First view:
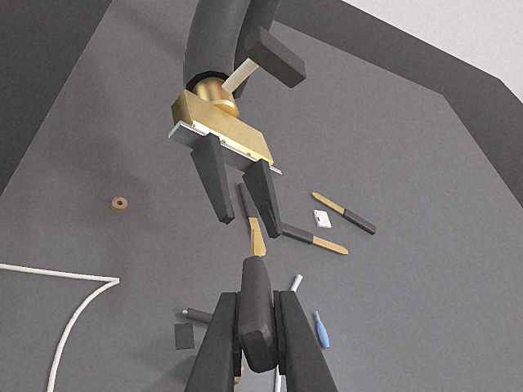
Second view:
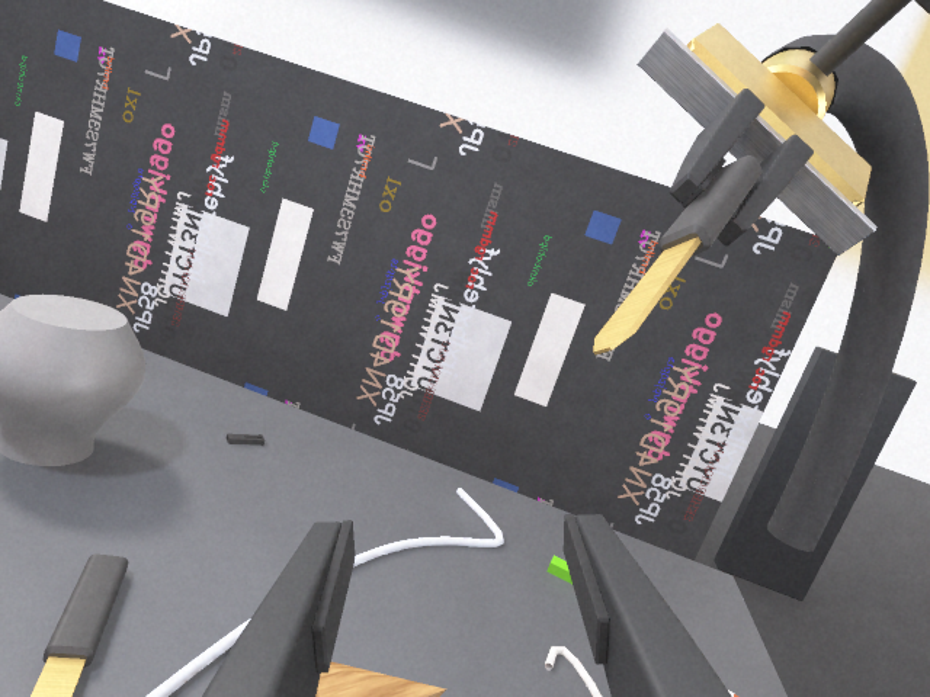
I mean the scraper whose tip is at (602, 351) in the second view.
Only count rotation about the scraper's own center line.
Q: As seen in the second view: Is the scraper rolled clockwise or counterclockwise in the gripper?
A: Clockwise
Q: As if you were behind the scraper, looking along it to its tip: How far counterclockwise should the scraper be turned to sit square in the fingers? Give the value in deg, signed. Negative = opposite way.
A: -17
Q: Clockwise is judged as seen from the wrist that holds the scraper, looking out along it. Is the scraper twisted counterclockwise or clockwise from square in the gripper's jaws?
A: Counterclockwise
